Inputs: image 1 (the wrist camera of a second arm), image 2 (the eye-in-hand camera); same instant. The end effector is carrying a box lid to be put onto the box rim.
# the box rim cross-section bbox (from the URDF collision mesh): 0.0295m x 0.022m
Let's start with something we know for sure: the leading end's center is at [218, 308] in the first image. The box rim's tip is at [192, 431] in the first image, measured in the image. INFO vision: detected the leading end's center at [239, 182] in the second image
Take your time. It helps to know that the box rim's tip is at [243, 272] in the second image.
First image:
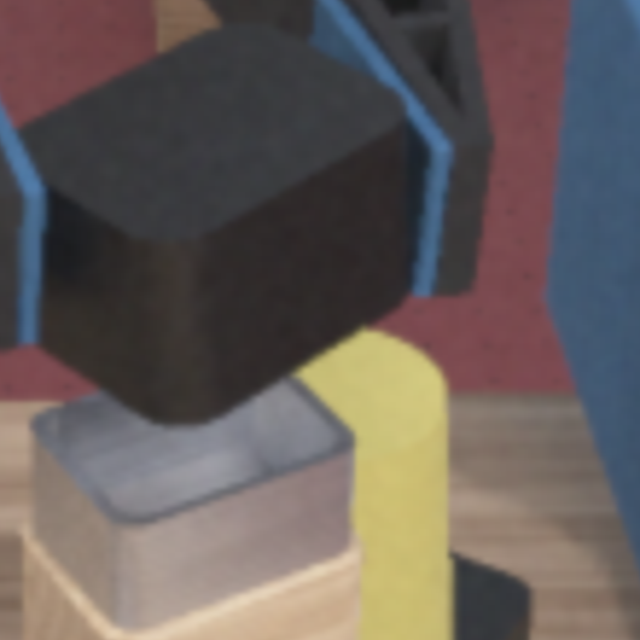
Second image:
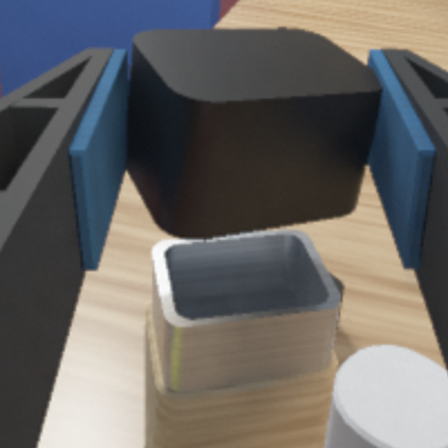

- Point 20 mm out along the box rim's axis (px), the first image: [194, 273]
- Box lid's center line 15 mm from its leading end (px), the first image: [210, 185]
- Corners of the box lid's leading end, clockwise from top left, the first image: [3, 326], [251, 186], [433, 290], [179, 446]
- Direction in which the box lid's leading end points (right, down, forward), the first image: [0.08, 0.85, 0.53]
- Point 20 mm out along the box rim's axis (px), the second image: [252, 172]
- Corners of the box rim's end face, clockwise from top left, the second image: [150, 241], [304, 227], [347, 307], [166, 329]
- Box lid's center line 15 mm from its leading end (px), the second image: [252, 100]
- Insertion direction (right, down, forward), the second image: [-0.07, 0.91, 0.41]
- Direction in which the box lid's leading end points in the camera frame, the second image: [-0.14, 0.91, 0.40]
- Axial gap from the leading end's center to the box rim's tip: 16.8 mm
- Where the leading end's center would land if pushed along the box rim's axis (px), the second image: [233, 264]
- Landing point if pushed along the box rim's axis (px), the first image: [215, 440]

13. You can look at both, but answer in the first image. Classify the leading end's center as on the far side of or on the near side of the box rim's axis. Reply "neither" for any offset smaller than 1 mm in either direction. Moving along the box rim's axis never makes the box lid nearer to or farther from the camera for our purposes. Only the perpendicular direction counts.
Near side

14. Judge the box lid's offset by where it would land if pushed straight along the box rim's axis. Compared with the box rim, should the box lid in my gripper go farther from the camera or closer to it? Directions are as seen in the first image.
It should go farther from the camera.

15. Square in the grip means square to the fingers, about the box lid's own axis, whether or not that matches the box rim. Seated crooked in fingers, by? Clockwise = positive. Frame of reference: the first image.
-24.4°

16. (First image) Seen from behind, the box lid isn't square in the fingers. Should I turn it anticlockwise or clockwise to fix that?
clockwise

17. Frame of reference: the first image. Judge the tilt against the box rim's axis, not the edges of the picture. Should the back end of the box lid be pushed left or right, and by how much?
Right, 3.7°

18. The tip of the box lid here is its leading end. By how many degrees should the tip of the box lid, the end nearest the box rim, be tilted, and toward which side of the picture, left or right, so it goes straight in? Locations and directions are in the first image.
3.7° to the left

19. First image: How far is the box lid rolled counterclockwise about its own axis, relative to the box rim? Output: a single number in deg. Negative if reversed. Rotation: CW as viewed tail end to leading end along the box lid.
+11.4

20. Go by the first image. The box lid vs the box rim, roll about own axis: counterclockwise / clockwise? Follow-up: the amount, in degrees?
11.4° counterclockwise
